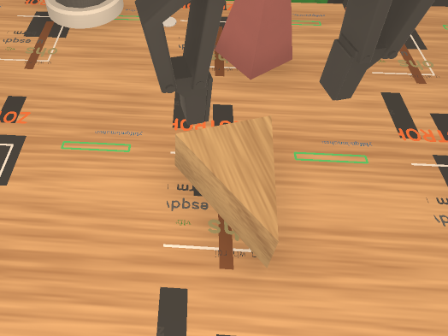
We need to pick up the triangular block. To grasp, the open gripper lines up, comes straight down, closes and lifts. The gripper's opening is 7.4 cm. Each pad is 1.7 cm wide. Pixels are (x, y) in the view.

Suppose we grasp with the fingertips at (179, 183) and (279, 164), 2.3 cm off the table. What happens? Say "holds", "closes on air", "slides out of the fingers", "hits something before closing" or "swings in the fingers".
holds
